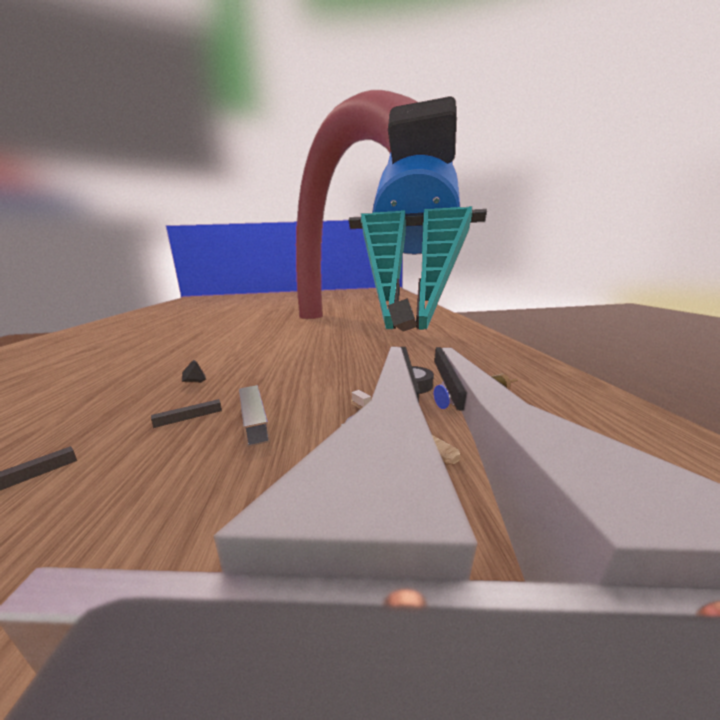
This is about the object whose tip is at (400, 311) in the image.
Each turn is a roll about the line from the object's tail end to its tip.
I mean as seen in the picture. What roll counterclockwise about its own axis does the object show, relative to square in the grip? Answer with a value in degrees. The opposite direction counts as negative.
19

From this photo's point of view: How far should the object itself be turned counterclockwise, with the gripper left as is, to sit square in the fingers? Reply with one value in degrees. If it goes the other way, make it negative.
-19

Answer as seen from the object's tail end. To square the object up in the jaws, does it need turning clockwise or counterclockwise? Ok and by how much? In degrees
19° counterclockwise

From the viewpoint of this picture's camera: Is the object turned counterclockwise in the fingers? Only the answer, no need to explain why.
Yes
